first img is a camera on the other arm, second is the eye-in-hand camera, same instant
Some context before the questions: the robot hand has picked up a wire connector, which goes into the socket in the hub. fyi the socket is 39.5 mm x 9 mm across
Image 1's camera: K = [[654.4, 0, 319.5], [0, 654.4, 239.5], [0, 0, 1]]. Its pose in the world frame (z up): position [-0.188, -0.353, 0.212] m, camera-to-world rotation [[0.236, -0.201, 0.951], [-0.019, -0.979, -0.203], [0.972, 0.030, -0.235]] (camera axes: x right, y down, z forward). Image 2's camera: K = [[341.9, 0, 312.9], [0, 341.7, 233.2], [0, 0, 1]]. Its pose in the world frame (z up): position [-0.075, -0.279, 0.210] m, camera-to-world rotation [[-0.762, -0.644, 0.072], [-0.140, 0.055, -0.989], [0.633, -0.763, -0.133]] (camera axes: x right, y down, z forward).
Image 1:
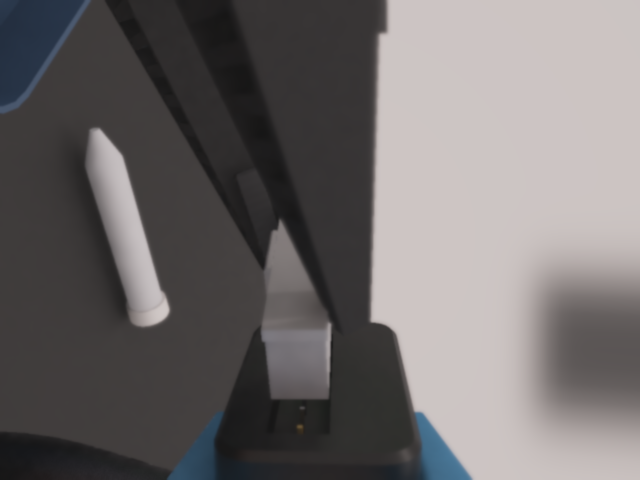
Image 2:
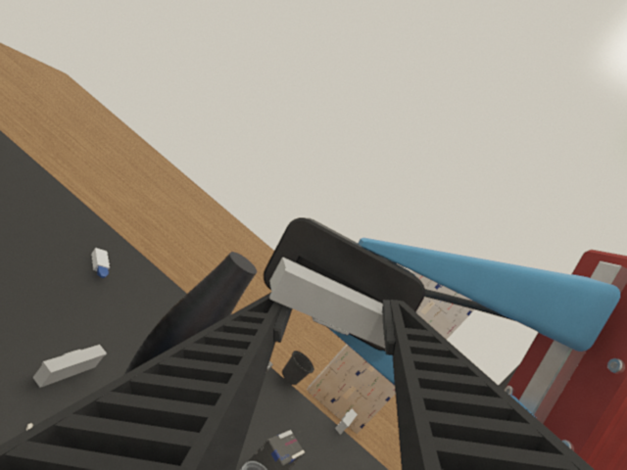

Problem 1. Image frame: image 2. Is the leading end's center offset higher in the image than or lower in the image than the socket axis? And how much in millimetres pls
Higher, 2.1 mm

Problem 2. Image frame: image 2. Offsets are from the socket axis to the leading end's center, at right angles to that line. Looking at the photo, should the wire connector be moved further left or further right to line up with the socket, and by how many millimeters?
Further right, 3.8 mm

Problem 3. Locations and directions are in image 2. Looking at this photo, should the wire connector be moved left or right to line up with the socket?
It should be moved right.

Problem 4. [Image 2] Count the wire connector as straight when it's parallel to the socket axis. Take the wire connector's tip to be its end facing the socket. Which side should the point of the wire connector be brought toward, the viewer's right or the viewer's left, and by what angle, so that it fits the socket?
The viewer's right, 17°

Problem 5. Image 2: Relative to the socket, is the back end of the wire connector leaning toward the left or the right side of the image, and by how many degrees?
Toward the right side, 17 degrees

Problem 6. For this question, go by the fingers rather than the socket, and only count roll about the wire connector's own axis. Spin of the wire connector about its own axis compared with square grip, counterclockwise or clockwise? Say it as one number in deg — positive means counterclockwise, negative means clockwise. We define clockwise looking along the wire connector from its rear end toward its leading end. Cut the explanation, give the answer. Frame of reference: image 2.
-26

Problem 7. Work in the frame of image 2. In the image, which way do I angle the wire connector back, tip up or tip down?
Tip down

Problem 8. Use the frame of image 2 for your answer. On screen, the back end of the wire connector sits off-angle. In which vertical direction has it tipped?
Down

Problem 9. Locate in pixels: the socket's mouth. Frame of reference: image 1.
(305, 375)

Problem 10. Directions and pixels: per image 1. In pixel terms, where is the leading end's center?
(306, 316)

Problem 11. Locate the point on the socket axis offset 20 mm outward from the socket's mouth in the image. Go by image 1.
(305, 261)

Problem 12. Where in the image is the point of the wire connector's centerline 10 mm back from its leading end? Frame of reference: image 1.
(303, 269)

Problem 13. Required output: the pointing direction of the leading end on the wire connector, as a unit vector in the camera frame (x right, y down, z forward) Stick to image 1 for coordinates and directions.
[0.04, 0.84, 0.54]

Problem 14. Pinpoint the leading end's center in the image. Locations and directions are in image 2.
(329, 292)

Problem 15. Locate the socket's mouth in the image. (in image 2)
(342, 293)

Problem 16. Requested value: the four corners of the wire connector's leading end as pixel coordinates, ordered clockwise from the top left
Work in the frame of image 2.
(282, 257), (383, 304), (371, 325), (269, 280)

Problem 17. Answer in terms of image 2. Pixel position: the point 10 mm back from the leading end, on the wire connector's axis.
(336, 306)

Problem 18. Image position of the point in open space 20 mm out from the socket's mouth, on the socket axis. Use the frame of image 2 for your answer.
(339, 308)

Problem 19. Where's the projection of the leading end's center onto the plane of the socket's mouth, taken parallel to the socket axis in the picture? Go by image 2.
(331, 287)

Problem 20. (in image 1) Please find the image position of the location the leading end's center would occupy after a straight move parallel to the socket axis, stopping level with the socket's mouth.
(306, 364)

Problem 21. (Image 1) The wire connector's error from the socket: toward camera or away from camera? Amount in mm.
Away from camera, 4.4 mm.

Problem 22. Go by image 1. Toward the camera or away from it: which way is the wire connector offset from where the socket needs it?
Away

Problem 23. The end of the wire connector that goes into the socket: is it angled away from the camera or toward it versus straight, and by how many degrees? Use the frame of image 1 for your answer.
Away from the camera, 20°
